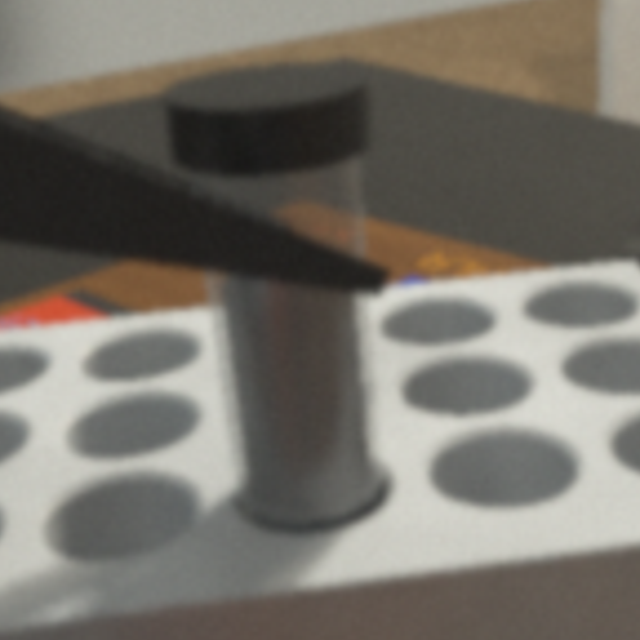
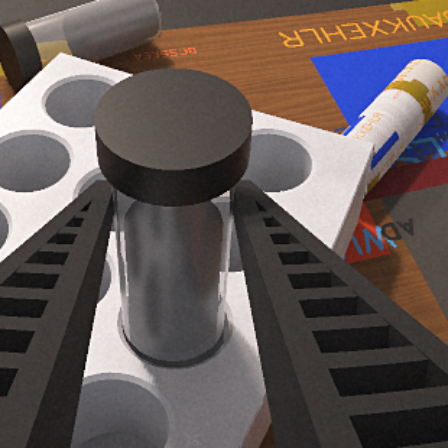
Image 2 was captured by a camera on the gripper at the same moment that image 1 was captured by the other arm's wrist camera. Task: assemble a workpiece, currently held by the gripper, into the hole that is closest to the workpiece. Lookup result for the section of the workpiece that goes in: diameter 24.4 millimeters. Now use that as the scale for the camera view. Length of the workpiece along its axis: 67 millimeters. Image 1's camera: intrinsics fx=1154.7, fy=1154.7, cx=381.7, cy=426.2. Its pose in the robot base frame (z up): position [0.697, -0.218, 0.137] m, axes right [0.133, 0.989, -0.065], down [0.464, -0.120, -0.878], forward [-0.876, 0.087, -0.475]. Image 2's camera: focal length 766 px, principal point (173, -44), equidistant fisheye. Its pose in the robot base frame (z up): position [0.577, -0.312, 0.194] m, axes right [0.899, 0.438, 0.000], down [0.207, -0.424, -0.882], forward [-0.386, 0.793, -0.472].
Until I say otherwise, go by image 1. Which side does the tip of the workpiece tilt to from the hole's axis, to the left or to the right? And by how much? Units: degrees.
0°

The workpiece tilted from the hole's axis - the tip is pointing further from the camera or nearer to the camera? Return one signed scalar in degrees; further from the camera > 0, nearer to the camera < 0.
0

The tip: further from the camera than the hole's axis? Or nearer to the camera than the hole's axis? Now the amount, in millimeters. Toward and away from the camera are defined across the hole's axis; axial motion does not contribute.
further, 0.3 mm

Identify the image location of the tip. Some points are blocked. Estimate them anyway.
(310, 487)

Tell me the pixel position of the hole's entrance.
(313, 488)

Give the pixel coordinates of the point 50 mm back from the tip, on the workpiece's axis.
(278, 199)

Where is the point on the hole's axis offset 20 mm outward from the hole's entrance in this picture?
(301, 382)

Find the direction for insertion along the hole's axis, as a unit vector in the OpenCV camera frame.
[0.07, 0.88, 0.47]

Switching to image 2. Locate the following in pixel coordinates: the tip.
(173, 322)

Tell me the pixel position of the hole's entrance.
(175, 321)

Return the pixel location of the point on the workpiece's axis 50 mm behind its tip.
(173, 179)

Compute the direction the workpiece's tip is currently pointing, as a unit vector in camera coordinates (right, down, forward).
[0.00, 0.88, 0.47]

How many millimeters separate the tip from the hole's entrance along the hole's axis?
0.2 mm

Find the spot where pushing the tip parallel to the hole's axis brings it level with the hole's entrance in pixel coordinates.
(173, 322)

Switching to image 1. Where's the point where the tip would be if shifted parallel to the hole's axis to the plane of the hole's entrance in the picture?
(310, 487)

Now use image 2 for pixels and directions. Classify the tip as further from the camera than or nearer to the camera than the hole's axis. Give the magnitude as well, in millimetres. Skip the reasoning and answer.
nearer, 0.3 mm
